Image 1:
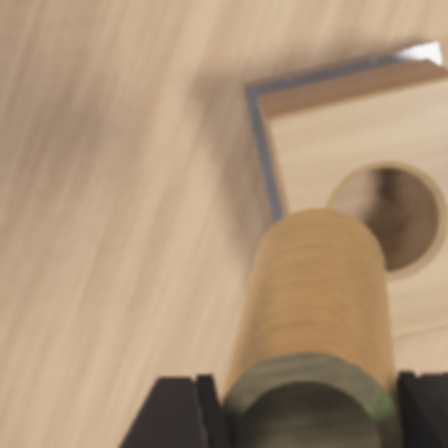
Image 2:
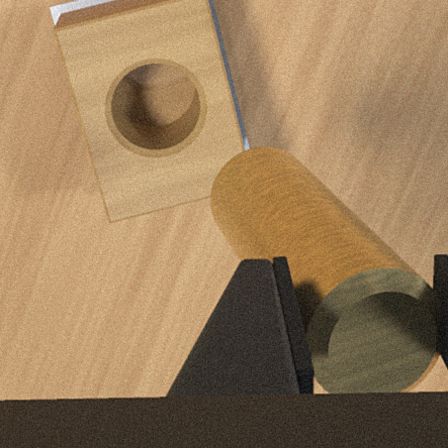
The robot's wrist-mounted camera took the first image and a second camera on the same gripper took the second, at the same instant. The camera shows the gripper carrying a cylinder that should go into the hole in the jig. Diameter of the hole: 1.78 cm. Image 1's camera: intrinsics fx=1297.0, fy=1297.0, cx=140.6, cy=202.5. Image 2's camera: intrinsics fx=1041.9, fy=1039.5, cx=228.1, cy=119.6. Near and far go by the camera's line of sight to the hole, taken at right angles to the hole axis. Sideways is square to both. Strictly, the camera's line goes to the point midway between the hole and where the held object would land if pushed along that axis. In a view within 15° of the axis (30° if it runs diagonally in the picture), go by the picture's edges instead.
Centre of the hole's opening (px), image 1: (385, 222)
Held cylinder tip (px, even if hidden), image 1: (319, 266)
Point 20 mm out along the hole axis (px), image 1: (408, 257)
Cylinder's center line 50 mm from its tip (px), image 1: (308, 420)
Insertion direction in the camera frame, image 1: [0.02, -0.24, 0.97]
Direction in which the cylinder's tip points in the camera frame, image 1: [0.15, -0.24, 0.96]
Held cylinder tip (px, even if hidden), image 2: (258, 193)
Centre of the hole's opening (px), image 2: (156, 108)
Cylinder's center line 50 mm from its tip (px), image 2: (364, 322)
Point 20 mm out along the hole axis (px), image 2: (158, 134)
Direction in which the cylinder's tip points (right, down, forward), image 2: [-0.22, -0.24, 0.95]
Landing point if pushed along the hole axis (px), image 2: (234, 130)
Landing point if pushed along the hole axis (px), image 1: (289, 192)
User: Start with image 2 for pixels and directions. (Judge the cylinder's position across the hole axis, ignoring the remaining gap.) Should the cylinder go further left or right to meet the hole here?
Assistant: left
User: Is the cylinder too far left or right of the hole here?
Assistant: right
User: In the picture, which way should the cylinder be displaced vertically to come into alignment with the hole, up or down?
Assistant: Up
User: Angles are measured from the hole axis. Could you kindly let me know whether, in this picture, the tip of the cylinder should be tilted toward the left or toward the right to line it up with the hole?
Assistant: The tip should be tilted toward the right.
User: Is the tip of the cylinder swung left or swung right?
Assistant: It's swung left.
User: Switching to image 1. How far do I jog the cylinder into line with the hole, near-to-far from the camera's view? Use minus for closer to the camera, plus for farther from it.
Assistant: +11.8 mm
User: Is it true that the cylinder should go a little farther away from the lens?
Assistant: Yes
